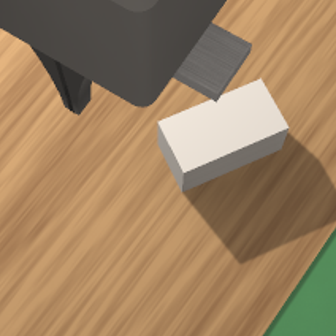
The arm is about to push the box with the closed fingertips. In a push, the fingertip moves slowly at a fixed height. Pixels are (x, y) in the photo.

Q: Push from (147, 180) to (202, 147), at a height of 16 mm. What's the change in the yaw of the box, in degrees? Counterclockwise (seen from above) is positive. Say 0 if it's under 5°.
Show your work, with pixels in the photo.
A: In the photo, it goes mostly right.
The center of mass is at (221, 135).
The push's line passes through the center of mass.
Pushing right, through the center of mass, slides it with almost no turn.
Answer: 0
